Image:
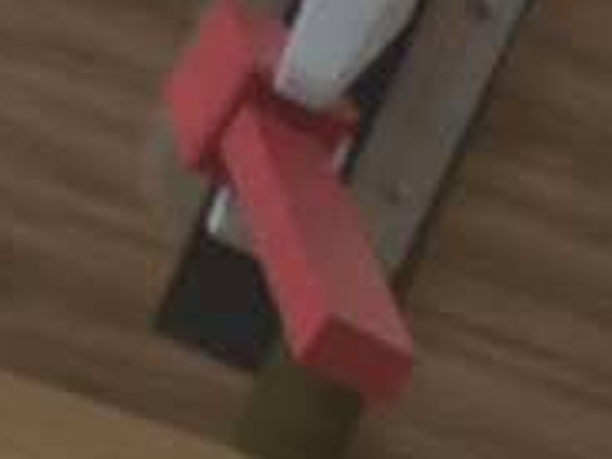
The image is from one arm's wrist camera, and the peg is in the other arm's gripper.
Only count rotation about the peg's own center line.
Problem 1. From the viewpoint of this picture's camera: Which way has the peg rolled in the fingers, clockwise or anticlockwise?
Clockwise
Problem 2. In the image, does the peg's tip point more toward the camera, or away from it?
Toward
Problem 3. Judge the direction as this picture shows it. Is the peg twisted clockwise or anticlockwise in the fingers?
Clockwise
